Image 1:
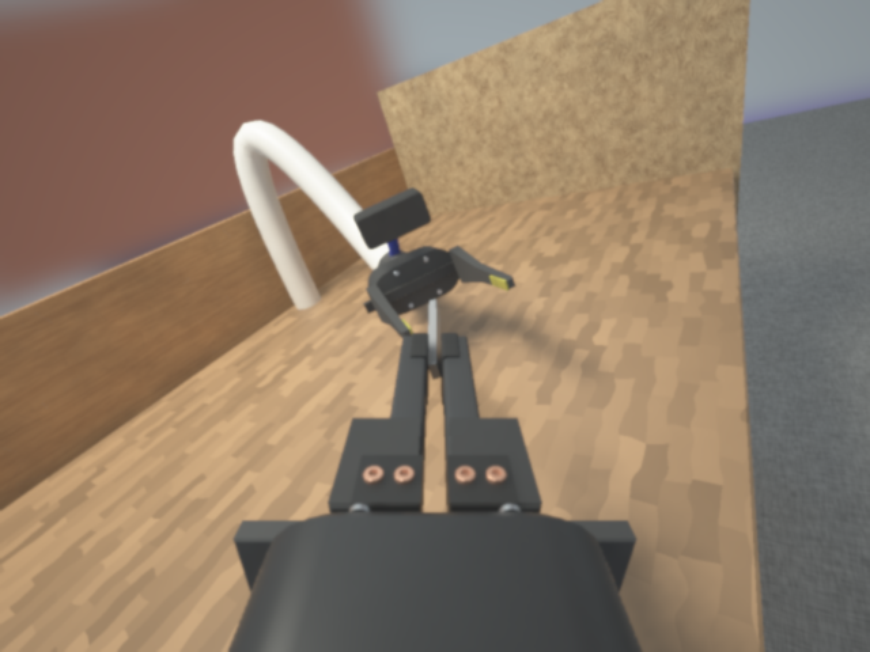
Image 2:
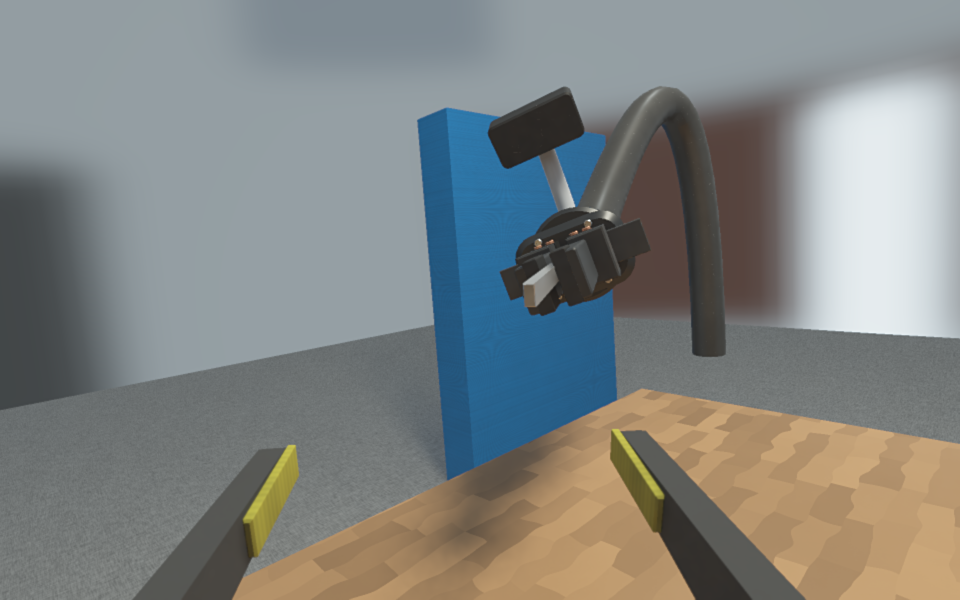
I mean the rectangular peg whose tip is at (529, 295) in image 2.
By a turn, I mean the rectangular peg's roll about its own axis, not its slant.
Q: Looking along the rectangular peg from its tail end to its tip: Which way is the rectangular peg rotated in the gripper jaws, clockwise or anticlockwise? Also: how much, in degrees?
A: Anticlockwise, 17 degrees
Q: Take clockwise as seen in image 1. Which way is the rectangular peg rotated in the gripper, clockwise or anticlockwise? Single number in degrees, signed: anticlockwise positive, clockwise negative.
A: 17
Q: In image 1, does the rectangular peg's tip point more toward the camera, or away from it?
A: Away
